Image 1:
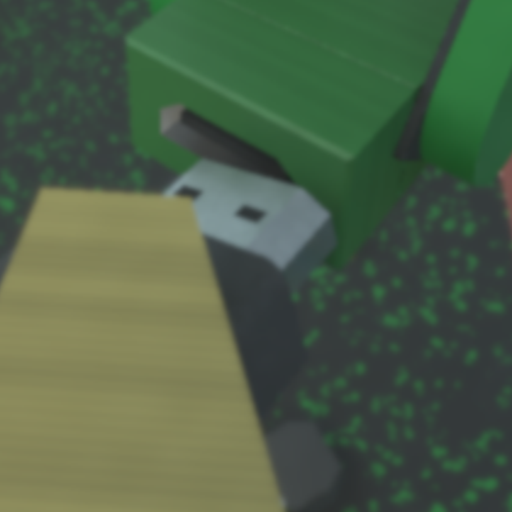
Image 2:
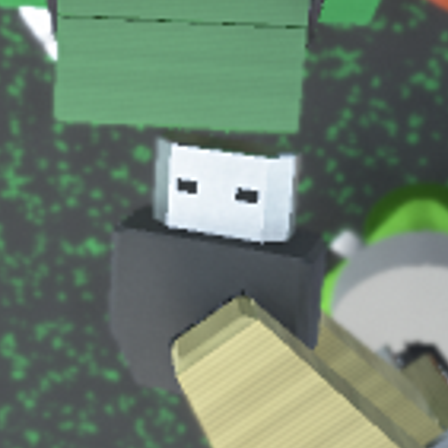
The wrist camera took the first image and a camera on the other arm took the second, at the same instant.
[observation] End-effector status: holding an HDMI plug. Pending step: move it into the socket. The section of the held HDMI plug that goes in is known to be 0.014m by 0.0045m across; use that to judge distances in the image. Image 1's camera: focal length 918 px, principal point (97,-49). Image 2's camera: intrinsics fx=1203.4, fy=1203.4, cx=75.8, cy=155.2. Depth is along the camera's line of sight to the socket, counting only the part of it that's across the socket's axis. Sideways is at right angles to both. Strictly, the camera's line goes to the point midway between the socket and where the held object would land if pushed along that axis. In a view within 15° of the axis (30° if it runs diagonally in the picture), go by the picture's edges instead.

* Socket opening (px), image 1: (225,151)
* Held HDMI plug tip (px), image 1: (257,193)
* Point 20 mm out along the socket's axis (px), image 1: (60,306)
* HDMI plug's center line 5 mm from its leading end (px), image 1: (219,232)
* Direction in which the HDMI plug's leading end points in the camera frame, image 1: [0.68, -0.43, 0.59]
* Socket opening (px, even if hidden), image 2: (175,111)
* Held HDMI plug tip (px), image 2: (226,143)
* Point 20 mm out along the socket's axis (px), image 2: (164,299)
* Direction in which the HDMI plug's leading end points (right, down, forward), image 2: [0.03, -0.96, -0.28]
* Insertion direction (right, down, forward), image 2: [0.03, -0.96, -0.28]
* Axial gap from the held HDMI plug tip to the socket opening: 2.8 mm
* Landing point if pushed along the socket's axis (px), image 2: (228,116)
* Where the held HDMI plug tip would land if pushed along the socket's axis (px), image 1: (277,174)

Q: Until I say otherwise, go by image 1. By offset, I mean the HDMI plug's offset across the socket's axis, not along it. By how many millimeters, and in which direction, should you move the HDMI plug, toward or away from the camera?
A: 3.1 mm away from the camera

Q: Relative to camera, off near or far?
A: Near

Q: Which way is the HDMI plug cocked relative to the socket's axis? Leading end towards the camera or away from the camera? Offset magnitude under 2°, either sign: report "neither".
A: neither

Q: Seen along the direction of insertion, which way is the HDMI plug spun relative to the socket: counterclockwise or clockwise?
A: It's spun counterclockwise.

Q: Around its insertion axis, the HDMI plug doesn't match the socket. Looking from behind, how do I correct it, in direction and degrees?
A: Clockwise by 18.3°

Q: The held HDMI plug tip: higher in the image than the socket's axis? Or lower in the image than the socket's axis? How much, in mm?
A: 4.2 mm lower

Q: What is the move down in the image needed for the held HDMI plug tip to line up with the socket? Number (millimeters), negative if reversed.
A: -4.2

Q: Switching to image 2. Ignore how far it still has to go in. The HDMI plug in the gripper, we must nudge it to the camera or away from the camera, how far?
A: Away from the camera, 0.7 mm.

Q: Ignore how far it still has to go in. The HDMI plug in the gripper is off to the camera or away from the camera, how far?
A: To the camera, 0.7 mm.
